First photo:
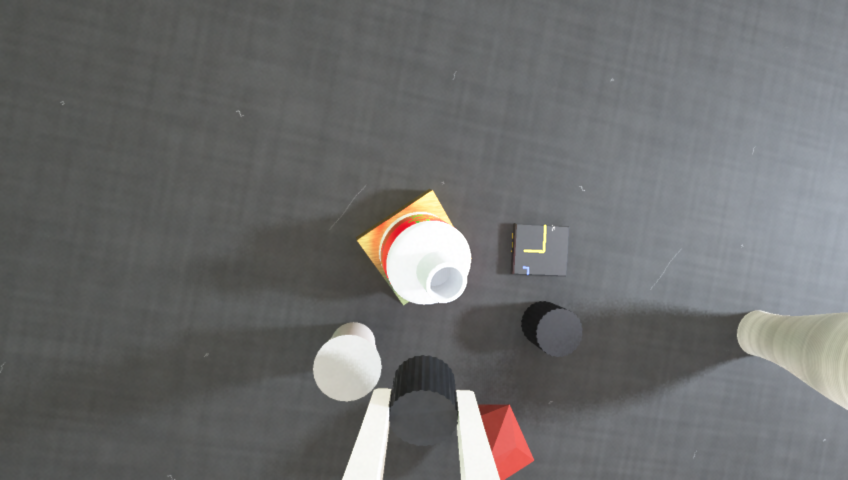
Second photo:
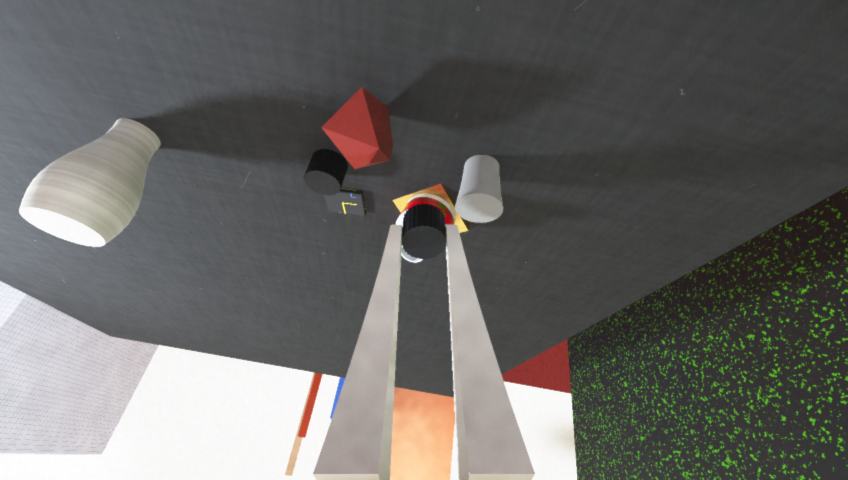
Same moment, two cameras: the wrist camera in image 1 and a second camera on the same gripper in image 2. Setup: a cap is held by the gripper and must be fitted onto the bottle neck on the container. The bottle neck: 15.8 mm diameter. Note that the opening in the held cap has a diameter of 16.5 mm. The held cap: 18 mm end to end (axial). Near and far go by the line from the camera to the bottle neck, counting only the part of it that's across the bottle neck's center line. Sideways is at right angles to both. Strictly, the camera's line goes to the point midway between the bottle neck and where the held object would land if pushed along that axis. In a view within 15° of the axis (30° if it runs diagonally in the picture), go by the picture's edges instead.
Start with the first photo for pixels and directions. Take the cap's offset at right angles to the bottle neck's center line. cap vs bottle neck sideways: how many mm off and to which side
25.6 mm, left
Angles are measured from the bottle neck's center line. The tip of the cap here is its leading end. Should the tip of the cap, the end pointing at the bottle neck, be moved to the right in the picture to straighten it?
No
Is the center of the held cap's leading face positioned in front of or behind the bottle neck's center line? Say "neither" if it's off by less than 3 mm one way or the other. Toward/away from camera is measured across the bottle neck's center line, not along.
behind
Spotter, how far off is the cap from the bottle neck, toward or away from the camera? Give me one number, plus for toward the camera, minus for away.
-25.1 mm
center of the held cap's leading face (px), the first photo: [424, 381]
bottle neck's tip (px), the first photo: [446, 283]
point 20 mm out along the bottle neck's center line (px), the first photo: [468, 308]
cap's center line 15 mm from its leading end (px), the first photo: [423, 412]
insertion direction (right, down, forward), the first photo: [-0.29, -0.28, 0.91]
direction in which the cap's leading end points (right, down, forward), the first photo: [0.02, -0.31, 0.95]
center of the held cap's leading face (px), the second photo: [423, 220]
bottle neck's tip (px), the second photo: [411, 253]
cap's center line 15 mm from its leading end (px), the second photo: [423, 239]
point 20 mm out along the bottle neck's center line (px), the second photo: [400, 276]
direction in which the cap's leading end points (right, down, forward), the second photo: [0.00, -0.66, 0.75]
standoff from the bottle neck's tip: 7.5 mm
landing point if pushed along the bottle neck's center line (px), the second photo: [428, 212]
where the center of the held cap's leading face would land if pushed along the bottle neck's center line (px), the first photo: [418, 368]
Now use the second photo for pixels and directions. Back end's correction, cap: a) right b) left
b
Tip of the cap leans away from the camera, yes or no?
Yes
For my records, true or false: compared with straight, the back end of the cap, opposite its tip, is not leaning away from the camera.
True
